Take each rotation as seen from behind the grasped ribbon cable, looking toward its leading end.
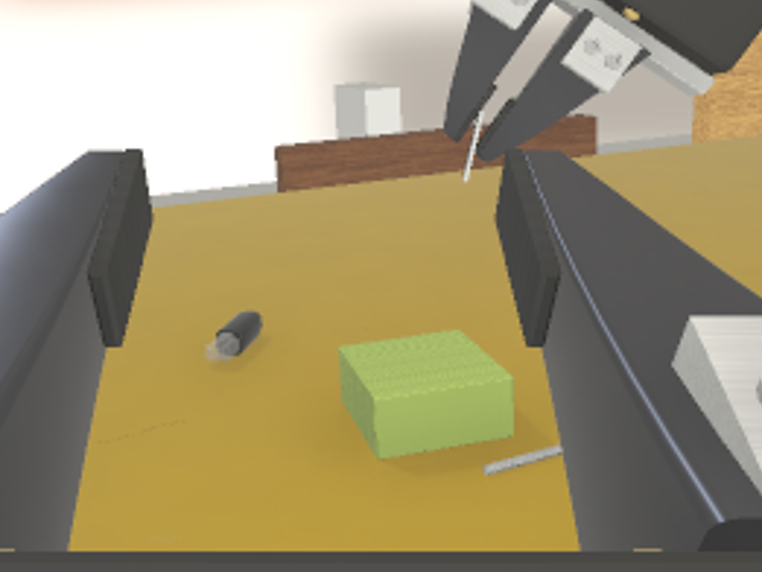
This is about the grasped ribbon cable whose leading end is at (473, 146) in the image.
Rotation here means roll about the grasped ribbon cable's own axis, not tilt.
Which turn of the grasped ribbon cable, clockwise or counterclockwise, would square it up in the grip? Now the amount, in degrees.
counterclockwise, 22 degrees
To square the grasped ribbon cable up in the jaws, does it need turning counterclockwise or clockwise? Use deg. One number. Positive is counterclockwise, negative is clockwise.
22
